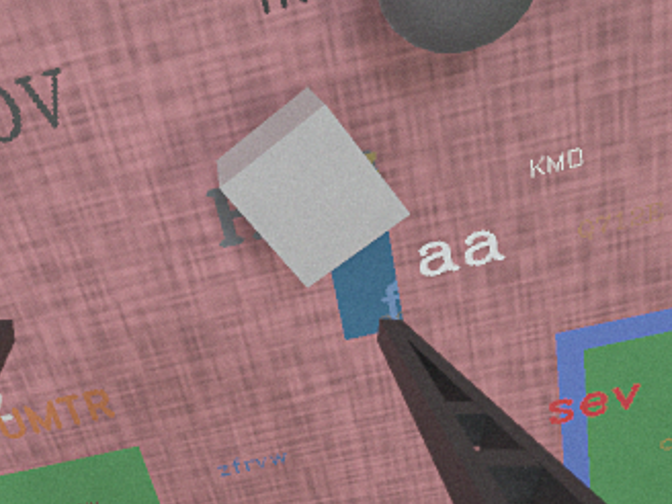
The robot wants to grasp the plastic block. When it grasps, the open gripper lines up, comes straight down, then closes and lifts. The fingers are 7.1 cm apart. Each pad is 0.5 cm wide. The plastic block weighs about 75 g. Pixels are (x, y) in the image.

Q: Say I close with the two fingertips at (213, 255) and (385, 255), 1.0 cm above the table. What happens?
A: It slips out as the fingers close.
